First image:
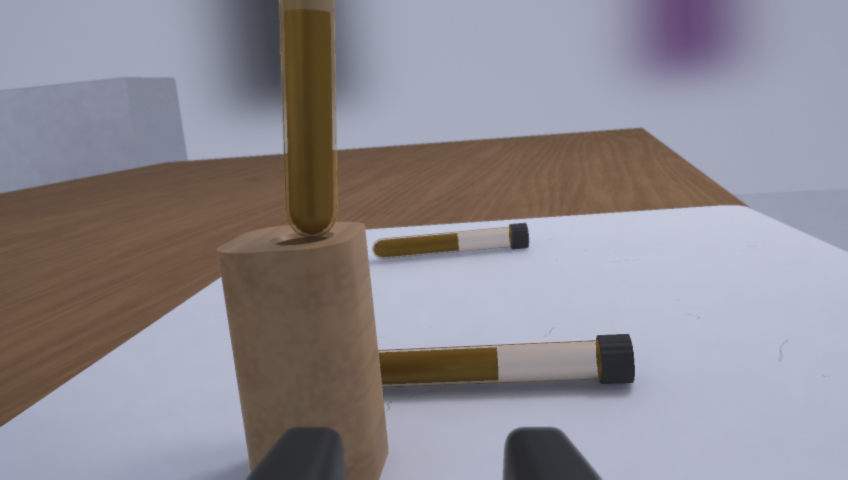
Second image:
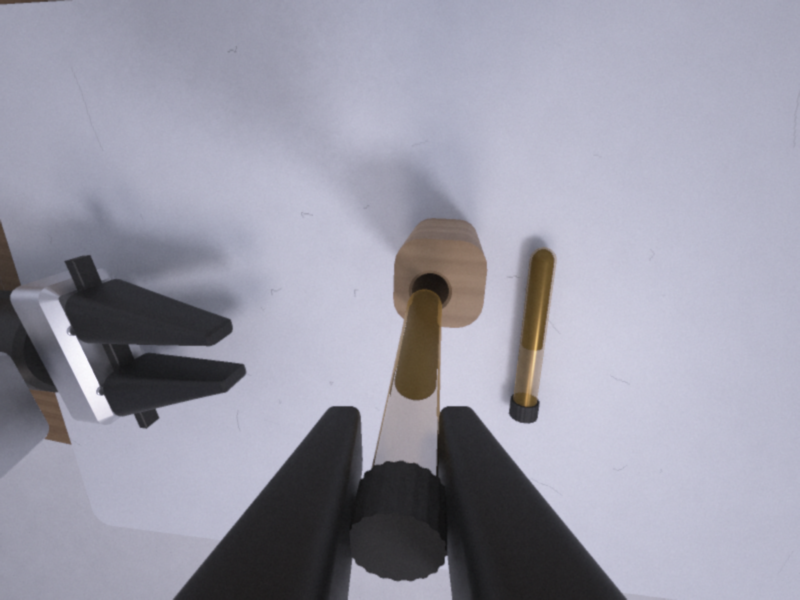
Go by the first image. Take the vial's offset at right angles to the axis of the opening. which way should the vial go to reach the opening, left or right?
left

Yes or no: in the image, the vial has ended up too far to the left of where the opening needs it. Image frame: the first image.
No

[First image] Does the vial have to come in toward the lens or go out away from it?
out

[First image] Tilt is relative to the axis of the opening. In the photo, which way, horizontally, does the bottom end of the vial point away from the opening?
Left

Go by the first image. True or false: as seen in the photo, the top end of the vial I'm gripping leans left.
False

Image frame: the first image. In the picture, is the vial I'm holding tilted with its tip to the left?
Yes
